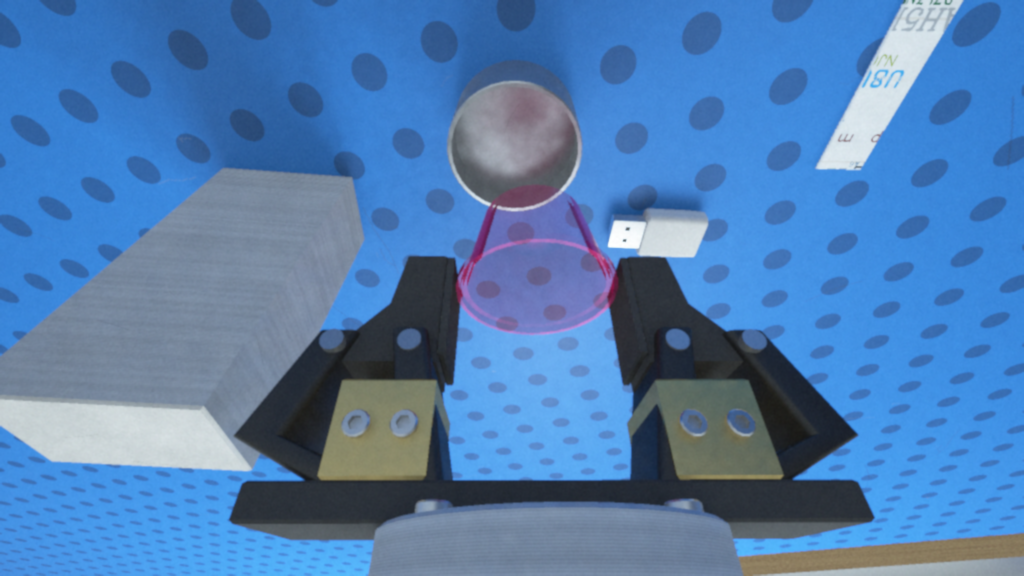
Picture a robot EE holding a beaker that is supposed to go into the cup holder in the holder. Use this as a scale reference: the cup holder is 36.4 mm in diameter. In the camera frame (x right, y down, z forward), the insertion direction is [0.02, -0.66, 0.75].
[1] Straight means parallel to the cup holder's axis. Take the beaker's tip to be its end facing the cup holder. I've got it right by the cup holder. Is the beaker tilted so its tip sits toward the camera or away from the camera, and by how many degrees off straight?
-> Tip toward the camera, 11°

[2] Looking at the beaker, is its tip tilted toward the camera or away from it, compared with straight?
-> toward

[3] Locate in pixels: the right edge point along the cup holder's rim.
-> (577, 152)

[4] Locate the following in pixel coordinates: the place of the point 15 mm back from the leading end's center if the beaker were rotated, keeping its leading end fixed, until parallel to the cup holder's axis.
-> (534, 256)

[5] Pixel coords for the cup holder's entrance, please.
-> (514, 153)

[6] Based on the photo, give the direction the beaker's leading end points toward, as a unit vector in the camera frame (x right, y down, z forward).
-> [0.00, -0.79, 0.61]

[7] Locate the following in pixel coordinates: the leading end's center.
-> (533, 223)

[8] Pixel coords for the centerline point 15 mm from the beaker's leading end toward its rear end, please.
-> (535, 264)

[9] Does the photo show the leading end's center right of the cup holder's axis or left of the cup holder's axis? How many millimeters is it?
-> 5.1 mm right

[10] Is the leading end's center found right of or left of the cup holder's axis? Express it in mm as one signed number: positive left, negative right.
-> -5.1

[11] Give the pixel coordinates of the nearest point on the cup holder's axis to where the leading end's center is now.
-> (513, 179)

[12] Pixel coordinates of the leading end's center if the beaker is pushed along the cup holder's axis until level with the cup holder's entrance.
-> (532, 194)

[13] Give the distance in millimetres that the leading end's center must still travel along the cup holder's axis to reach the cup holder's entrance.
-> 15.8 mm

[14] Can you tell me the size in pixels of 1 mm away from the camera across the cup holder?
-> 3.3

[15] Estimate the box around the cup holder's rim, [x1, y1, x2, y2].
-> [451, 87, 577, 208]

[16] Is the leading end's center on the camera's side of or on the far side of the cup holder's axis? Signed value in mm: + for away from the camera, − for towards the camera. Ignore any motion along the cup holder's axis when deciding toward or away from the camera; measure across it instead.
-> 13.3
